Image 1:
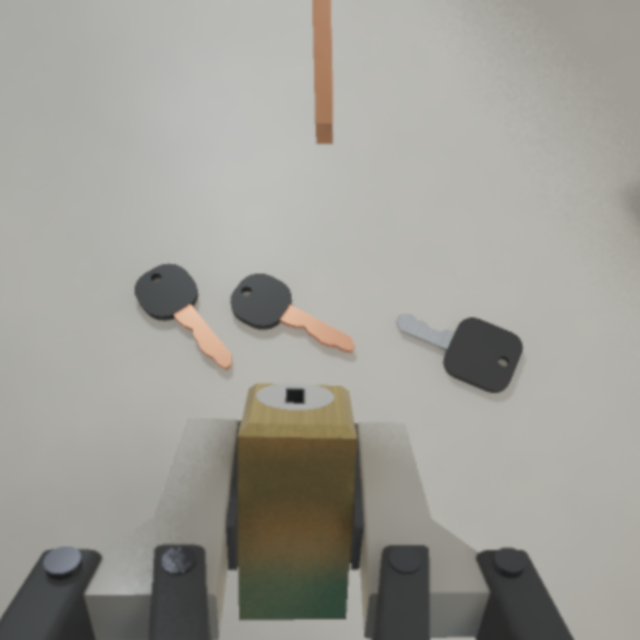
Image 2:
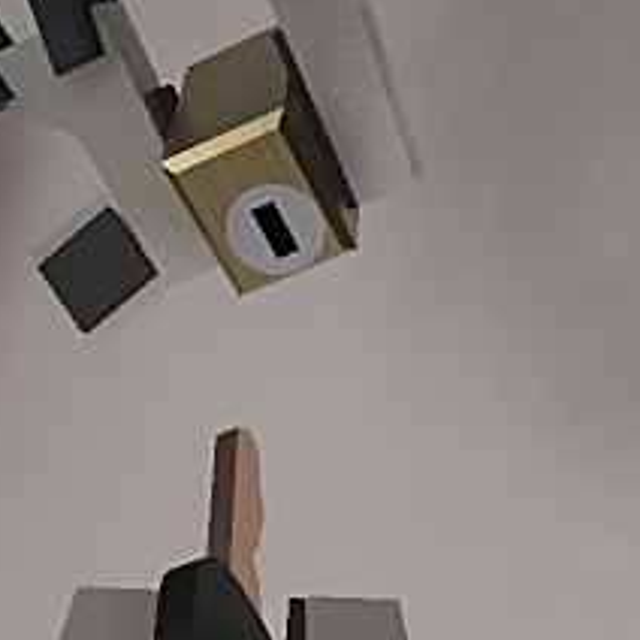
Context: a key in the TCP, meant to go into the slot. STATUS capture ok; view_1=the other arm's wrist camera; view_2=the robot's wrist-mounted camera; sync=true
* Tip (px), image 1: (324, 144)
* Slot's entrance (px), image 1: (295, 396)
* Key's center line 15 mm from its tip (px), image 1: (322, 36)
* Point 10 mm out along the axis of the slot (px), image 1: (296, 338)
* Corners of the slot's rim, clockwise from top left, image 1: (286, 388), (305, 388), (305, 404), (284, 403)
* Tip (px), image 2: (241, 440)
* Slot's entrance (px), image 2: (275, 230)
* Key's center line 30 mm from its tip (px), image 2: (232, 618)
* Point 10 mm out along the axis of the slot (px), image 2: (270, 267)
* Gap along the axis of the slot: 40.2 mm
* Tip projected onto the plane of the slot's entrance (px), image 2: (265, 264)
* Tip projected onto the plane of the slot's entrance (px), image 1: (316, 388)

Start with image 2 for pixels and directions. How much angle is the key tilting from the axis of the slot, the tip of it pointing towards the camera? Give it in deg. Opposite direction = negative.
-2

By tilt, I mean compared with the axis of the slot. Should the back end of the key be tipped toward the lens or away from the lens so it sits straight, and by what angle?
Away from the lens, 2°

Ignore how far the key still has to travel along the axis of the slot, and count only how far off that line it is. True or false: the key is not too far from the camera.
False

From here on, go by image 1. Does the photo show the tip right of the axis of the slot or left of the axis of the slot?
Right

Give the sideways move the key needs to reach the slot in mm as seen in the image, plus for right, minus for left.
-3.5 mm
